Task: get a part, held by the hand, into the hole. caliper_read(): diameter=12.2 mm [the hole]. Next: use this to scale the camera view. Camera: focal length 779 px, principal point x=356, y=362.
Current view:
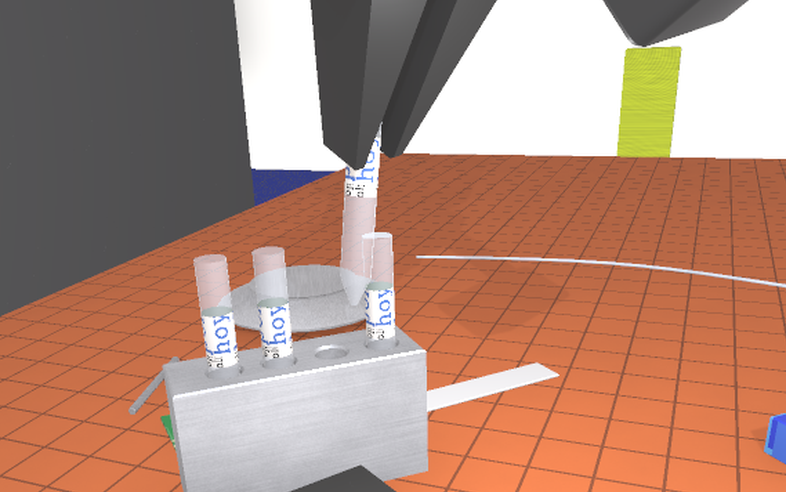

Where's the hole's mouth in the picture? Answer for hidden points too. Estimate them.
x=331, y=352
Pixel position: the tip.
x=353, y=304
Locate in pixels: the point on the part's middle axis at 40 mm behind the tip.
x=360, y=189
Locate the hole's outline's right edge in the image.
x=347, y=351
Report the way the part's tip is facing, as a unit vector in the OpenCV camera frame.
[-0.06, 0.95, 0.31]
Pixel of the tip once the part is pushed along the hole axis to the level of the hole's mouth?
x=357, y=360
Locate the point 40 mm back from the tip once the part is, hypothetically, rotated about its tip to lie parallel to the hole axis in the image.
x=347, y=191
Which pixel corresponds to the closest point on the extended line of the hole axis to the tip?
x=327, y=297
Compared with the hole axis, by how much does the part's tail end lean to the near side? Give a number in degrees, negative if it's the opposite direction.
-5.1
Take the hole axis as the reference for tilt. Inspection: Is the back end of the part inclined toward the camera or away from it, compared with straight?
The back end is inclined 5.1° away from the camera.
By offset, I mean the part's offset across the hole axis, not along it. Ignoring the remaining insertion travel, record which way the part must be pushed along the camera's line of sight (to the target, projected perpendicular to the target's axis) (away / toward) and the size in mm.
Away, 10 mm
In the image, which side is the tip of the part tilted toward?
Left
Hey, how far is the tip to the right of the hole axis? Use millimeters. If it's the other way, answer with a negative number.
9
